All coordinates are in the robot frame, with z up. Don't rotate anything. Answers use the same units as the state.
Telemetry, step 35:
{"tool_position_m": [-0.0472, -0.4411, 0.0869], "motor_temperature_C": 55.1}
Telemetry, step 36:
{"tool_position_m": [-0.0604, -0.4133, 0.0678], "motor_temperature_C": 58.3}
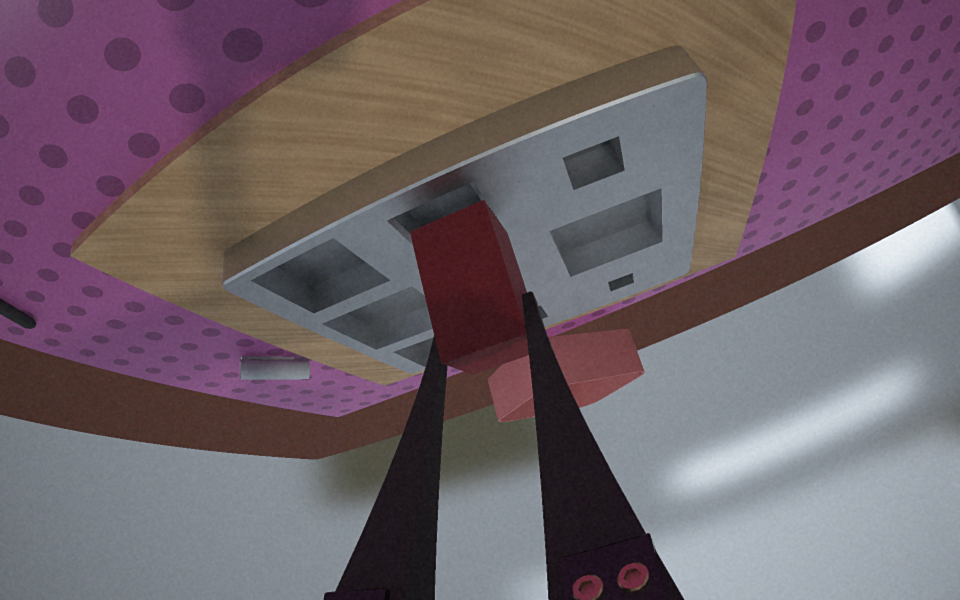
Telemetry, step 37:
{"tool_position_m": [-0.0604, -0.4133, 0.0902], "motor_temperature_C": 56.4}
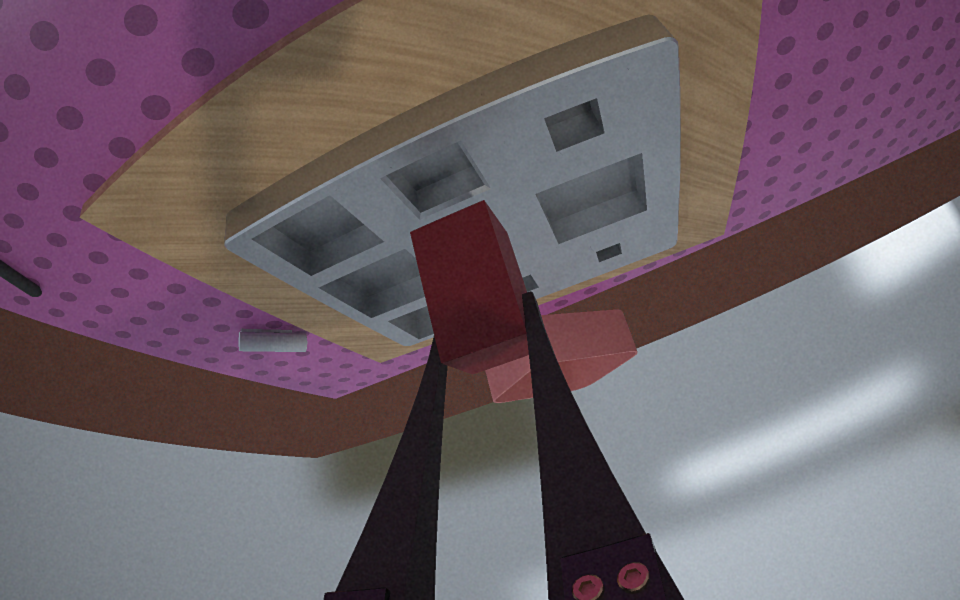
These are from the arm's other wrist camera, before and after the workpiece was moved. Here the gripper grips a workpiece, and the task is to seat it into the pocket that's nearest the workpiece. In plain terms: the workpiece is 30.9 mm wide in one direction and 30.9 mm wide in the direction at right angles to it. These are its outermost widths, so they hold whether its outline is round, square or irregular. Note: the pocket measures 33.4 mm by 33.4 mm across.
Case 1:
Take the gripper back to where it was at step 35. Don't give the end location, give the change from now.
[0.0132, -0.0278, -0.0033]
